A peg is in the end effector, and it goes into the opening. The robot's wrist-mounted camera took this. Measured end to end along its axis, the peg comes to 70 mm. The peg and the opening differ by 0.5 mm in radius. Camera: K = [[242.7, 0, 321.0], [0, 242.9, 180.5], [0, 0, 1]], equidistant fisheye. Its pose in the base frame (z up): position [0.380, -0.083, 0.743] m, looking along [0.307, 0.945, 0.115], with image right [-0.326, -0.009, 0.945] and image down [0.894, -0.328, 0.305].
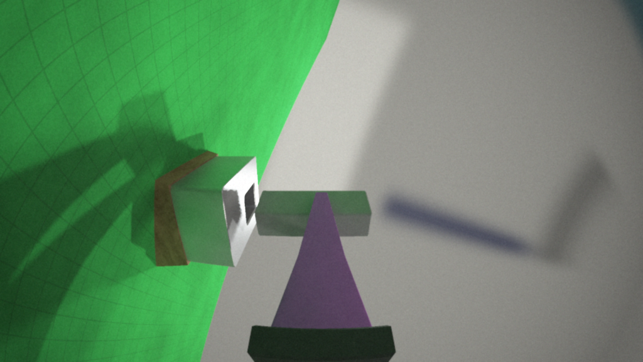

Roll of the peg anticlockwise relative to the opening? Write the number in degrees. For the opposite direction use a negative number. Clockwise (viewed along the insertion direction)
11
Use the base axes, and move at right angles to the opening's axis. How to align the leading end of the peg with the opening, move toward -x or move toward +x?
-x
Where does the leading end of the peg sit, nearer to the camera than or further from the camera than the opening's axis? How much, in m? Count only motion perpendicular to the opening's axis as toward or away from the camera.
Can't tell exactly from this view: probably between 0.016 m nearer and 0.004 m nearer. I'd look again from closer, or from another side.
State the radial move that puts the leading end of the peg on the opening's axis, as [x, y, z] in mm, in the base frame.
[-2.7, 8.3, -0.8]
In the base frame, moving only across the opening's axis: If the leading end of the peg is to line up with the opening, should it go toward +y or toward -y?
+y
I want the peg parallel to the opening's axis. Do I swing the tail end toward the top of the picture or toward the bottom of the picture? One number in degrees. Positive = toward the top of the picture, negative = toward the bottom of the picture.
-1
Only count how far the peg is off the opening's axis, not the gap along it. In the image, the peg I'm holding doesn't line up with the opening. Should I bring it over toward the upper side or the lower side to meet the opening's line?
upper
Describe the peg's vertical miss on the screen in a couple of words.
Too far down
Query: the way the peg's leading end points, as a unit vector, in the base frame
[0.33, 0.01, -0.95]
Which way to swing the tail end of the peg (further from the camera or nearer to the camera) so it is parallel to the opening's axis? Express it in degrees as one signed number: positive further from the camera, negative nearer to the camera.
1
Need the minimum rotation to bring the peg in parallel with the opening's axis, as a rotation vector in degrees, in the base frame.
[0, 1, 0]
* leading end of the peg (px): (260, 212)
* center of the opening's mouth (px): (250, 202)
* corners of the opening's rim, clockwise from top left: (254, 182), (256, 207), (247, 225), (243, 197)
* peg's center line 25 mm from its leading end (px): (298, 213)
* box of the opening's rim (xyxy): [243, 182, 256, 225]
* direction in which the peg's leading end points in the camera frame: [-1.00, 0.00, 0.00]
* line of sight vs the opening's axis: 74°
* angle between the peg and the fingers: 90°
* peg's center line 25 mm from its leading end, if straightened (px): (298, 213)
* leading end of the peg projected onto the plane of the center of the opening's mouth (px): (248, 211)
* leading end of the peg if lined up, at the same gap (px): (262, 203)
